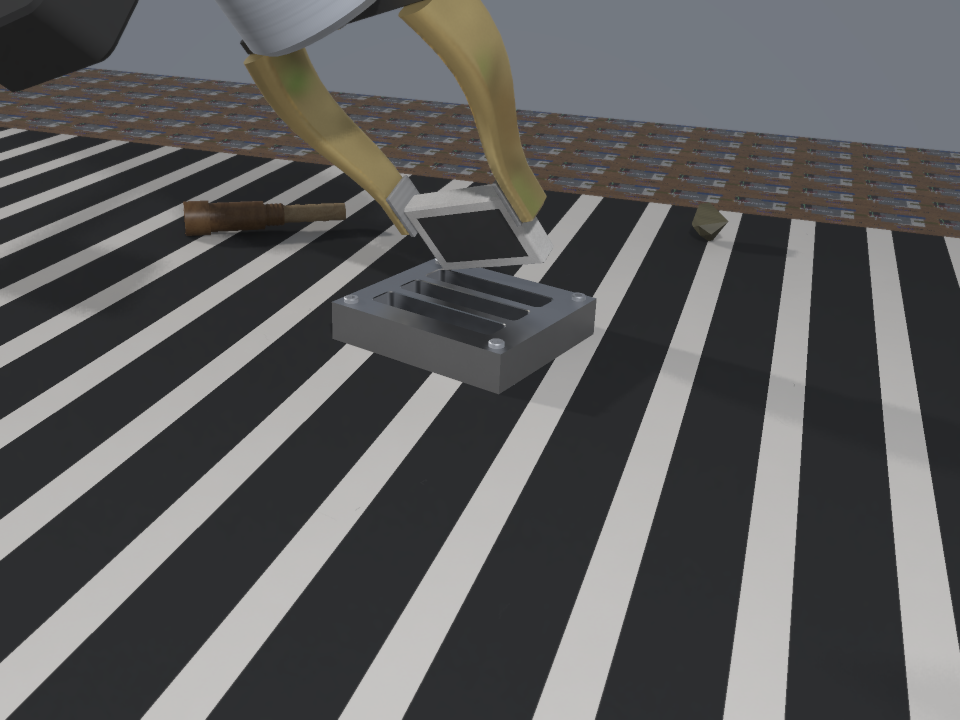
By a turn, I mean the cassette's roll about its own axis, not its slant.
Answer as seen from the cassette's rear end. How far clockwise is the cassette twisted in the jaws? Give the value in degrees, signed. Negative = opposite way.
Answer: 0.0

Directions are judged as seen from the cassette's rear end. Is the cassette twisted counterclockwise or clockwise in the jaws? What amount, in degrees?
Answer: 0.0°
